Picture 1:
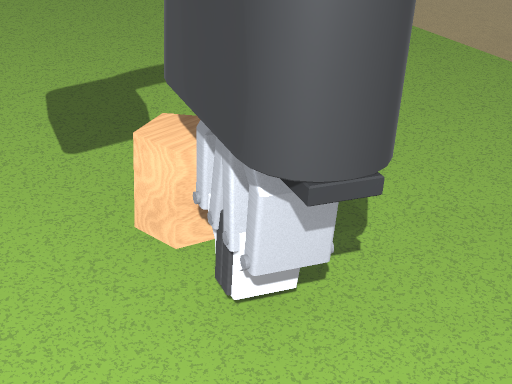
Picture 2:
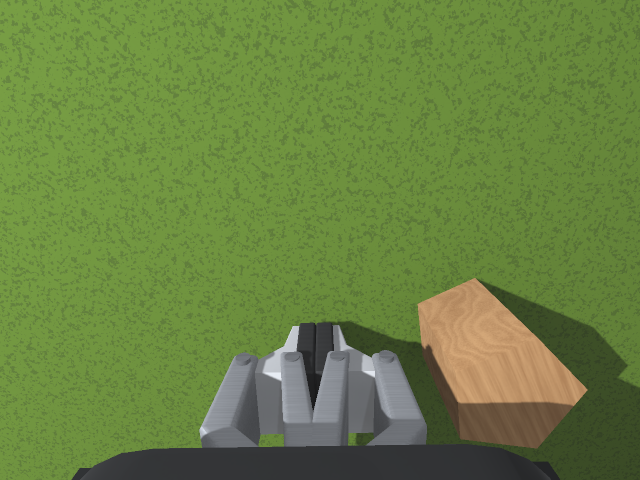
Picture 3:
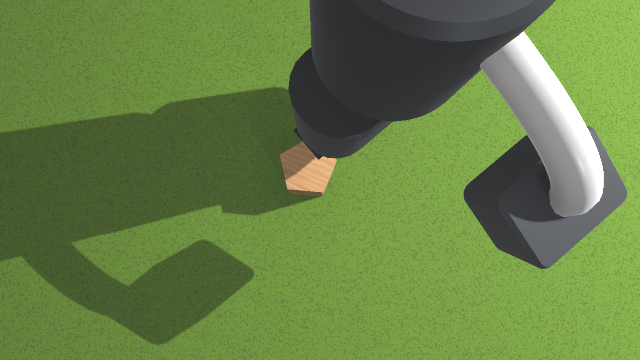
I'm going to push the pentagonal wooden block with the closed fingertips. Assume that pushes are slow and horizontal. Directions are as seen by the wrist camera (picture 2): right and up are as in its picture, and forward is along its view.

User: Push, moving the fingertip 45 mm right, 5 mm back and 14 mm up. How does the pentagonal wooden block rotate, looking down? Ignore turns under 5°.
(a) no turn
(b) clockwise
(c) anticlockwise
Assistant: b
